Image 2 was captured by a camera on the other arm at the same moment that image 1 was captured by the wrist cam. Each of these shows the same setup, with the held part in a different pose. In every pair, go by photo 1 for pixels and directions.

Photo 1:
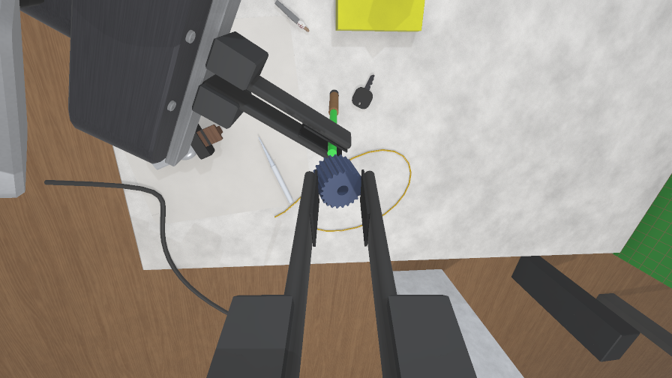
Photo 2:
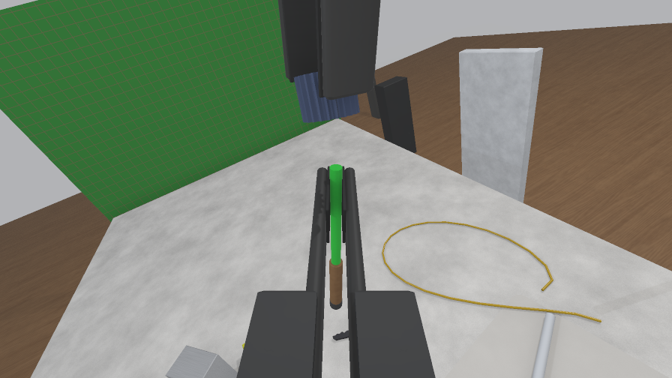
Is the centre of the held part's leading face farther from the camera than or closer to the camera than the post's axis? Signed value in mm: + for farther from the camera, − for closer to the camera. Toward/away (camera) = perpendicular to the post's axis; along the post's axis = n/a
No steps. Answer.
-1.5
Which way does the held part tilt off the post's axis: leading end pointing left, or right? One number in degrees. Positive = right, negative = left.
-18
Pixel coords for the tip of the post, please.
(332, 153)
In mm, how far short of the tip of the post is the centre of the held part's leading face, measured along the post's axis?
20.9 mm

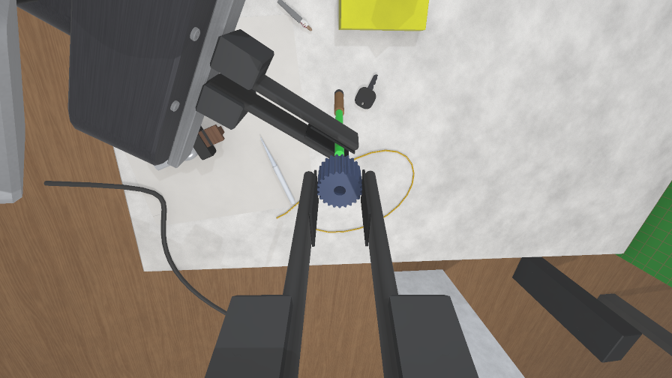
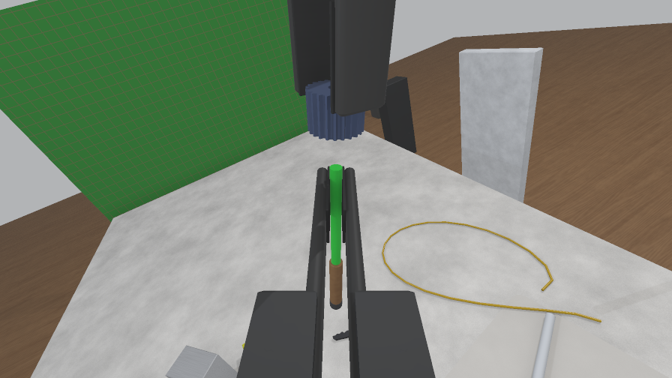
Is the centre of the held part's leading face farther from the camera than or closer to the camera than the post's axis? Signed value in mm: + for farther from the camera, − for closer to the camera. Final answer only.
0.0
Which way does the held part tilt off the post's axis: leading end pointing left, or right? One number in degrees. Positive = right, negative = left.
0
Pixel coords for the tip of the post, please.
(339, 154)
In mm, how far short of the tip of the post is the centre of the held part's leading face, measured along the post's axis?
16.4 mm

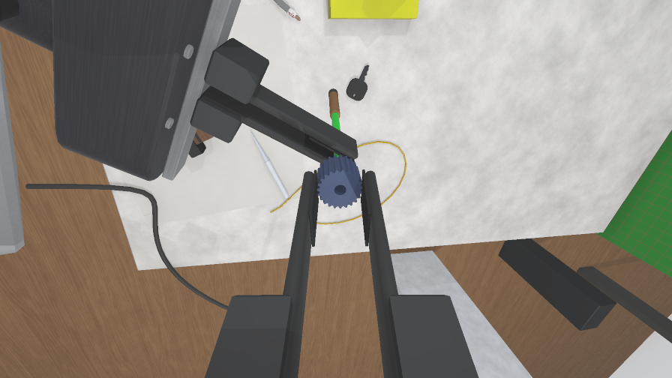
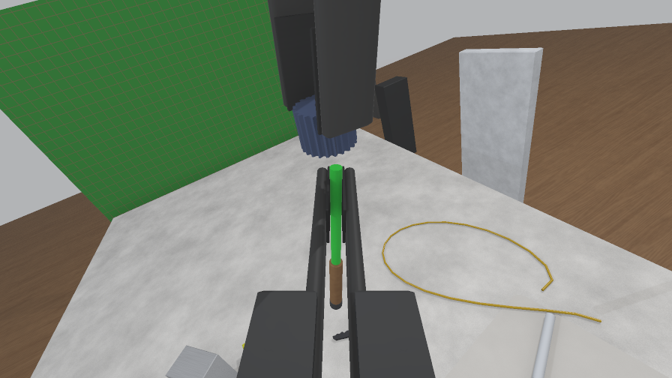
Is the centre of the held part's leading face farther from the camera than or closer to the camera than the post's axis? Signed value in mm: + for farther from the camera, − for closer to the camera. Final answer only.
-3.8
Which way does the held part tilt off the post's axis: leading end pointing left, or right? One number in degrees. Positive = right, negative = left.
-2
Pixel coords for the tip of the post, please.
(339, 164)
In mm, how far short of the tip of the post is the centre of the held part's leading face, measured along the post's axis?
12.4 mm

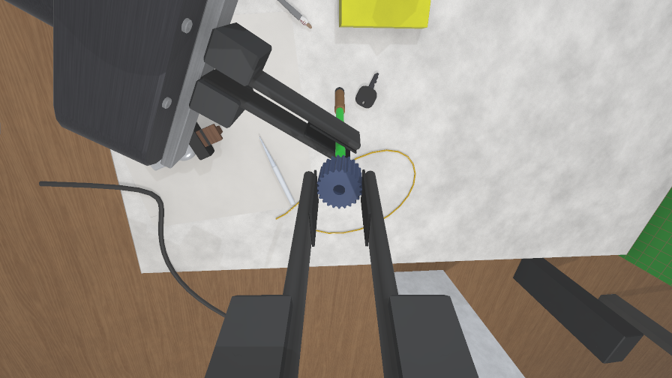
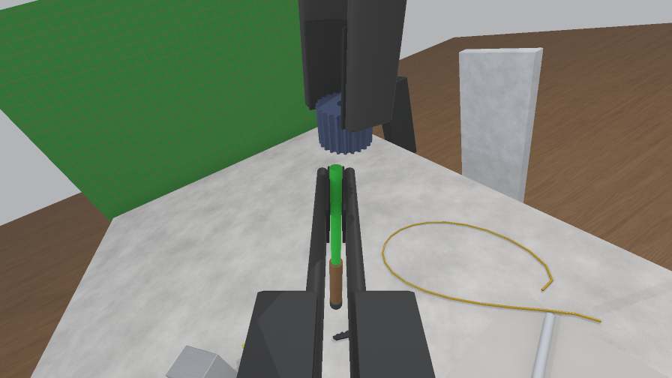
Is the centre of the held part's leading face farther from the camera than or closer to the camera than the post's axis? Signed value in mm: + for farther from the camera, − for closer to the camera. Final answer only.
4.5
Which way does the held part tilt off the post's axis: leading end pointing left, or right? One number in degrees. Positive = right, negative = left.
3
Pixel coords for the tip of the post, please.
(340, 154)
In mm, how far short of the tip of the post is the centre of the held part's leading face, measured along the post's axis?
10.8 mm
